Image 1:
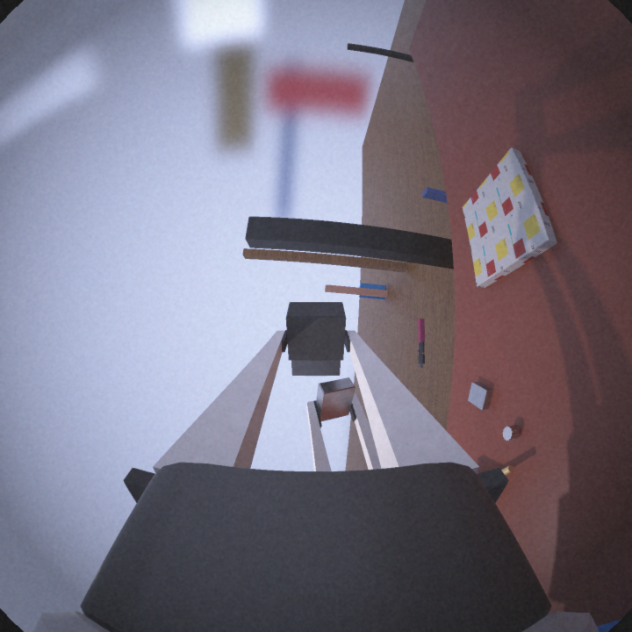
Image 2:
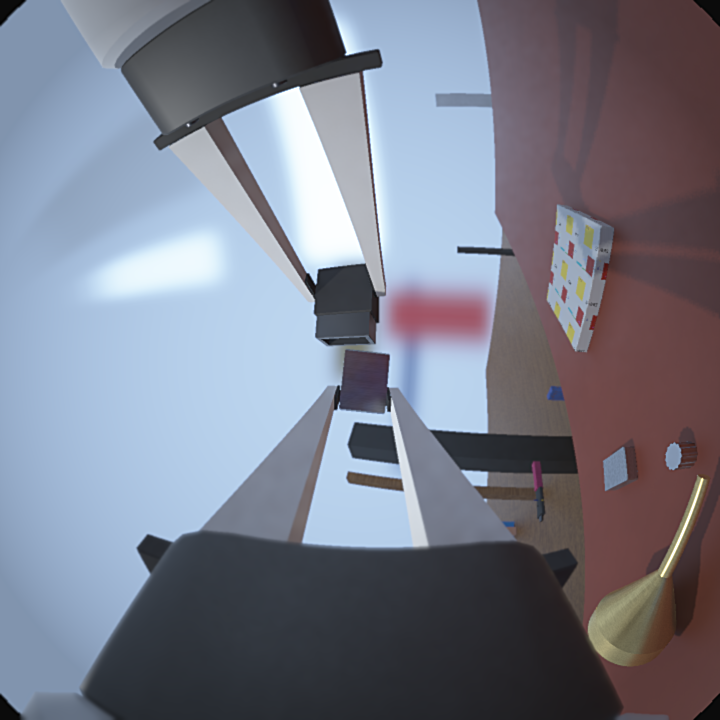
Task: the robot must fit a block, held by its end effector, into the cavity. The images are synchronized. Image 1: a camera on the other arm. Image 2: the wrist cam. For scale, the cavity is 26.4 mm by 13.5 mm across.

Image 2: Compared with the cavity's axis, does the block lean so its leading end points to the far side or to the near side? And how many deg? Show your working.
If it were straight, the block would be seen about 76° from end-on
It's seen about 79° from end-on
Its rear end leans 79 - 76 = 3° to the far side, so its leading end points to the near side
So: 3 degrees to the near side
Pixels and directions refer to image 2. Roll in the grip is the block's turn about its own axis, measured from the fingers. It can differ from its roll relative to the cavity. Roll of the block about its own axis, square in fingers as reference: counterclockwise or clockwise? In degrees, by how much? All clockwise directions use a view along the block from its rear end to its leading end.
5 degrees clockwise
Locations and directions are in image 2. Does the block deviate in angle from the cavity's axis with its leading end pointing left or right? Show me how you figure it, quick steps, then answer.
Leading end at [366, 352]
30 mm back along its center line: [361, 408]
If it were straight, that would be at [365, 408]
The difference has a component of 3.6 px left
At about 1.89 px/mm, that's 3.6 / 1.89 = 1.9 mm
Its rear end leans asin(1.9 / 30) = 4° that way, so its leading end points right
So: Right
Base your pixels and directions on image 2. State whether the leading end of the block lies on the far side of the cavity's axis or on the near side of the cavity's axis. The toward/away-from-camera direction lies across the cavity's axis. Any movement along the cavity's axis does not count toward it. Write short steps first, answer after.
Image 2: leading end at [366, 352], cavity at [346, 341]
Image 1: leading end at [337, 384], cavity at [316, 367]
Let g be the gap along the axis, d the offset away from image 2's camera, and s the offset to the right in image 2
s ≈ 12.0 mm
In image 2 it looks 5.6 mm out along the axis: 0.96 g + 0.28 d - 0.01 s = 5.6
In image 1 it looks 12.0 mm out along the axis: 0.79 g - 0.59 d - 0.17 s = 12.0
Solving: g = 9.3 mm, d = -11.4 mm
So: Near side
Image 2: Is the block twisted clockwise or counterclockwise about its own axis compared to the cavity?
Clockwise
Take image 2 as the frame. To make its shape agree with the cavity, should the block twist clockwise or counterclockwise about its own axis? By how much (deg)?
19 degrees counterclockwise
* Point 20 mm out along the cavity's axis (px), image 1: [316, 388]
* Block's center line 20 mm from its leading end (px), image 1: [333, 403]
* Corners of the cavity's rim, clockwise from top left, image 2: [320, 339], [365, 336], [370, 343], [329, 345]
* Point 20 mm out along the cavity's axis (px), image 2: [344, 375]
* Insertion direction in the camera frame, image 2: [0.03, -0.97, 0.22]
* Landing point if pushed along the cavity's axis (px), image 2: [367, 336]
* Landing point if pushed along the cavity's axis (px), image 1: [337, 374]
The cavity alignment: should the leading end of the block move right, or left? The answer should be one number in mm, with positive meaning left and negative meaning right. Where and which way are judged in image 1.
15.0
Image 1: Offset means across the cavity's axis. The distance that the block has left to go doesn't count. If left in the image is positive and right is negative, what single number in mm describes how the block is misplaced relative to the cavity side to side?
-15.0 mm
